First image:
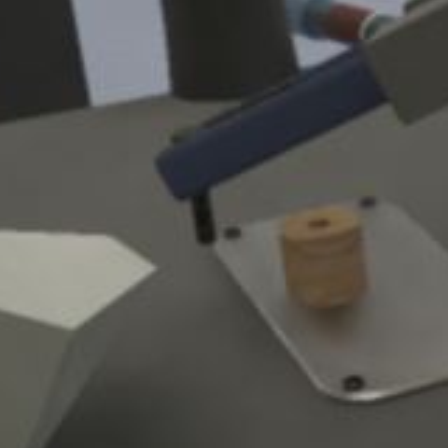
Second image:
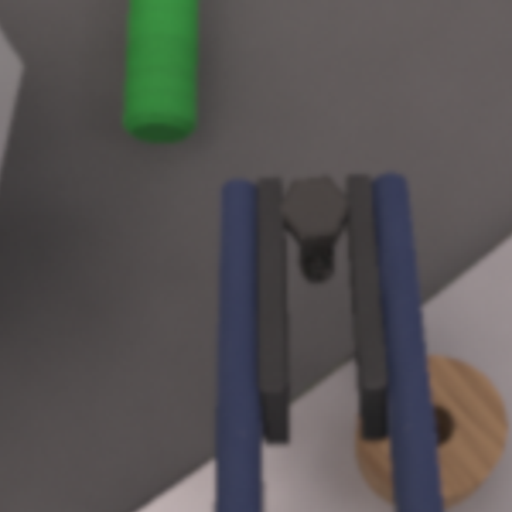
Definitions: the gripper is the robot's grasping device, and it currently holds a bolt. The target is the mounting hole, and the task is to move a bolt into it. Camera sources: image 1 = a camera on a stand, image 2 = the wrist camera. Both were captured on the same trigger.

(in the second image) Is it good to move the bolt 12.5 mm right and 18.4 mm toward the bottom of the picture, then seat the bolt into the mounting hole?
Yes. It's already straight, so go ahead.
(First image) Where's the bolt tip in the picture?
(207, 241)
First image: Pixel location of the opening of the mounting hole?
(319, 223)
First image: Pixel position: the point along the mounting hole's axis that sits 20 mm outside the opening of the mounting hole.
(306, 128)
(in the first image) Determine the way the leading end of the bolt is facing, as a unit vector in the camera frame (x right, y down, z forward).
[0.07, 0.93, 0.36]
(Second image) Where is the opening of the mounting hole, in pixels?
(432, 426)
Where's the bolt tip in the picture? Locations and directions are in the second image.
(317, 268)
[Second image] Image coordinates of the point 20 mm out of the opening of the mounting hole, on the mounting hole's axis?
(445, 392)
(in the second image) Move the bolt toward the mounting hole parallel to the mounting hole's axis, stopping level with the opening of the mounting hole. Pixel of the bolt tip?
(317, 270)
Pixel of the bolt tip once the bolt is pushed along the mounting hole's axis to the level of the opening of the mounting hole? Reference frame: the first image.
(208, 246)
